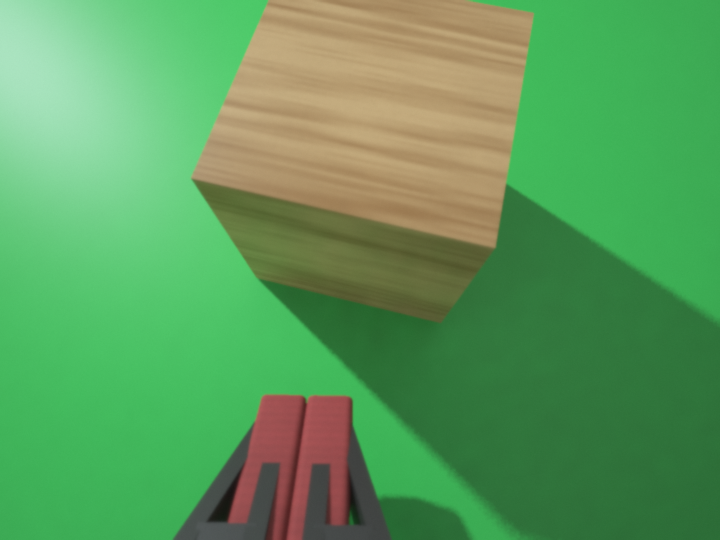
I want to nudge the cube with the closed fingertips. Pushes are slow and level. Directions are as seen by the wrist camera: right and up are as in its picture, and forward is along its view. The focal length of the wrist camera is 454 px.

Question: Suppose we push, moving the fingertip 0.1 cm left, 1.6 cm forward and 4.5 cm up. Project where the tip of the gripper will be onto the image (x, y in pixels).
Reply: (313, 190)

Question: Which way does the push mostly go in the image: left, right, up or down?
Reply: up

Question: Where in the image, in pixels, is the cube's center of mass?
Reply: (372, 167)

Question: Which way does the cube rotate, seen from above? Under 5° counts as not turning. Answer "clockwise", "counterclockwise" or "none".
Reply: clockwise
